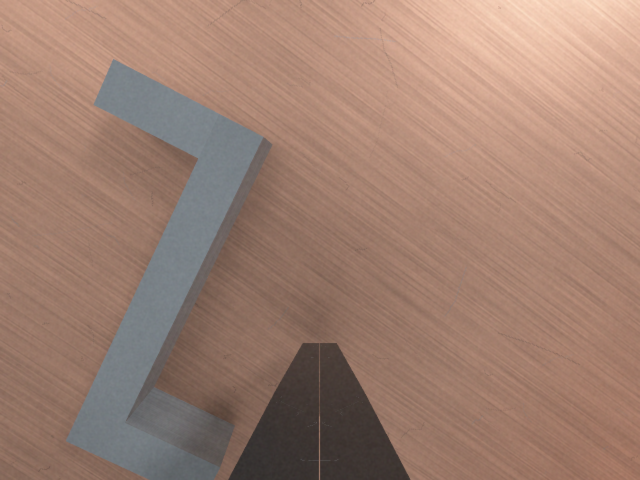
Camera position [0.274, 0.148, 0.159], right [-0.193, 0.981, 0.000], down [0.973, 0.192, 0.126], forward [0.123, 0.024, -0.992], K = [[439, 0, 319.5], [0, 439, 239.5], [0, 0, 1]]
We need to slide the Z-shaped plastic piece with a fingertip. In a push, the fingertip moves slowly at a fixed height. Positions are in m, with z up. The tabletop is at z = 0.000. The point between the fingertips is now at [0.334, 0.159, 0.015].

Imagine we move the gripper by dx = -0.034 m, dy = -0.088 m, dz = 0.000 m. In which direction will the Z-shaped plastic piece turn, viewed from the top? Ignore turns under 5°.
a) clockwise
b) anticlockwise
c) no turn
b
